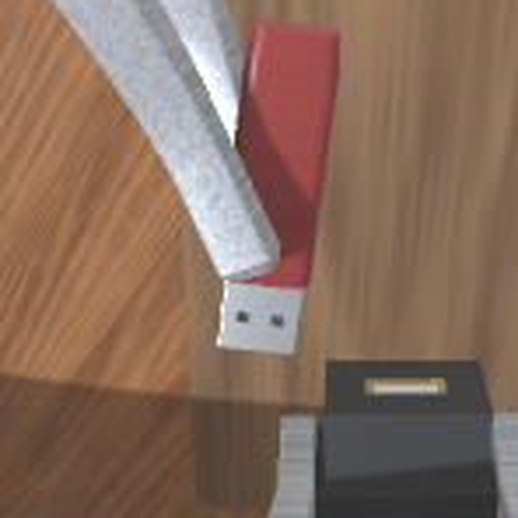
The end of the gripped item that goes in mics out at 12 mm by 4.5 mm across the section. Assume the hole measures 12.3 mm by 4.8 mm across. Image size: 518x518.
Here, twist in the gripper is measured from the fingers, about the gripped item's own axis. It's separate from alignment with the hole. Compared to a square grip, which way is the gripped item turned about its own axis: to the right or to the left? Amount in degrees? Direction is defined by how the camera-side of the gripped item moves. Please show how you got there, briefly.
Across its tip, its midline runs from (218, 341) to (294, 349)
Square in the fingers, that would run from (220, 336) to (293, 353)
So it's rolled about 15° to the right
So: 15 deg right
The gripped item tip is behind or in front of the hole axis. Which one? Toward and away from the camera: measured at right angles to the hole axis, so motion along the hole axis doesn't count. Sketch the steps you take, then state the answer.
Tip at (256, 345), hole at (405, 386)
Gap along the axis ≈ 2.8 mm
Pushed straight in, it lands at (256, 360)
Its miss has a component of 26.2 px away from the viewer
Scale that way ≈ 3.03 px/mm
Offset = 26.2 / 3.03 = 8.6 mm
So: Behind
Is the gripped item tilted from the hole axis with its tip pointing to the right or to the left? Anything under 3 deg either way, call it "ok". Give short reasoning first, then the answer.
Tip at (256, 345)
50 mm back along its center line: (296, 33)
If it were straight, that would be at (248, 30)
The difference has a component of 47.1 px to the right
At about 6.94 px/mm, that's 47.1 / 6.94 = 6.8 mm
Its rear end leans asin(6.8 / 50) = 8° that way, so its tip points to the left
So: Left
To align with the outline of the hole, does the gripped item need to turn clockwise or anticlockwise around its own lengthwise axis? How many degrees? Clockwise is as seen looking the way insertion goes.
3 deg clockwise
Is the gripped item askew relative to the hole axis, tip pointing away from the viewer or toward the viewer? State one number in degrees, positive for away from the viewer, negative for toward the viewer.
0
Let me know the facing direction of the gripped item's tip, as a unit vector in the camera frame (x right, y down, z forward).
[-0.14, 0.96, 0.24]
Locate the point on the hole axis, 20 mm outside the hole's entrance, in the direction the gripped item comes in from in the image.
(409, 265)
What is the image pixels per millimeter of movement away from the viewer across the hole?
3.2
